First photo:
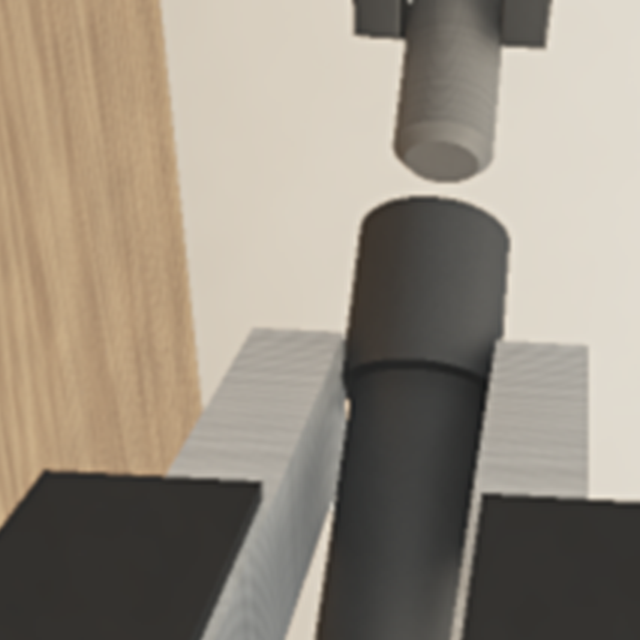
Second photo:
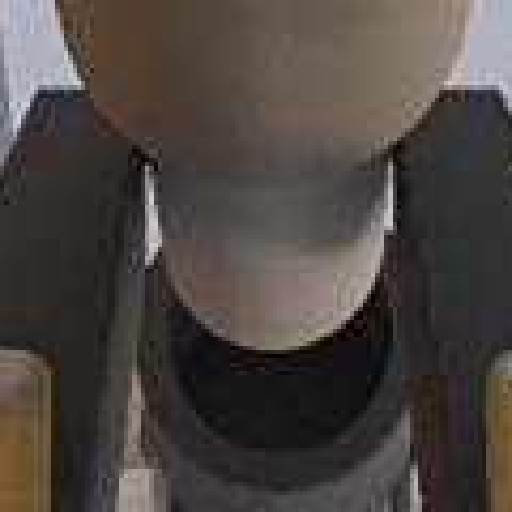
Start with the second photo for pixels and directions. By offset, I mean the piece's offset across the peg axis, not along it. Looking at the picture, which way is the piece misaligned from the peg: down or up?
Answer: Down
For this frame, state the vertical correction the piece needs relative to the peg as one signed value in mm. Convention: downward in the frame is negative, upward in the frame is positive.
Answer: +2.5 mm
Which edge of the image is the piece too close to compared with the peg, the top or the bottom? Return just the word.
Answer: bottom
